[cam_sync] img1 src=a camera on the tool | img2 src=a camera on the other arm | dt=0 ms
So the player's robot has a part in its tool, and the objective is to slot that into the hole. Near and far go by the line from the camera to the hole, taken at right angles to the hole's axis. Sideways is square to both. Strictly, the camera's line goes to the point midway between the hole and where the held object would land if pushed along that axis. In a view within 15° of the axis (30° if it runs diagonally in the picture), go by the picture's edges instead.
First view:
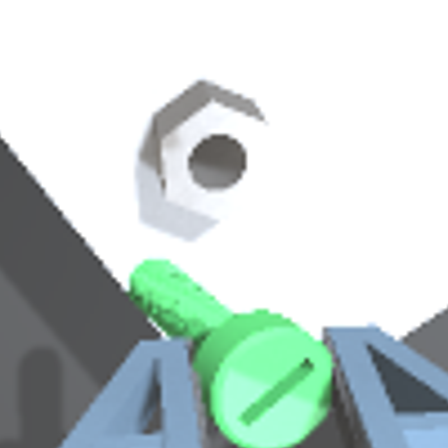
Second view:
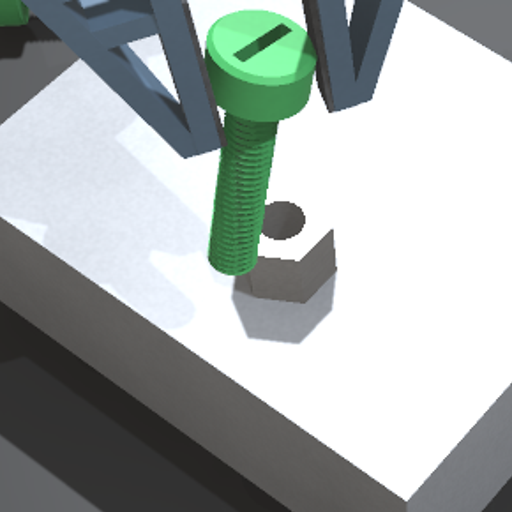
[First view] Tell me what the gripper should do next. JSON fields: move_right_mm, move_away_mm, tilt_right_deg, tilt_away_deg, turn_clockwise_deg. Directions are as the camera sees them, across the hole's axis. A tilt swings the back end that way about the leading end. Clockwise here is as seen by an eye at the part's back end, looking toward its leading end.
{"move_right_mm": 10.7, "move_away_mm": -7.1, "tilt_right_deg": -14, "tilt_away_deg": -1, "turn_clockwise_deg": 0}
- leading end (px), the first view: (153, 283)
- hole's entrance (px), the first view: (217, 162)
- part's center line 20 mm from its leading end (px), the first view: (221, 343)
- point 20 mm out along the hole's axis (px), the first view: (246, 223)
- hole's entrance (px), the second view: (281, 220)
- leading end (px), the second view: (231, 258)
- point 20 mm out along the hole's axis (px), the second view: (266, 116)
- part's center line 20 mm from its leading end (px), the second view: (249, 136)
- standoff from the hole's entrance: 8 mm
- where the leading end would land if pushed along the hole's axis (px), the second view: (239, 297)
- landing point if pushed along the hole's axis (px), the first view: (145, 255)
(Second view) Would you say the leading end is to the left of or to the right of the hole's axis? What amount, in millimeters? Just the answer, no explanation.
7 mm left
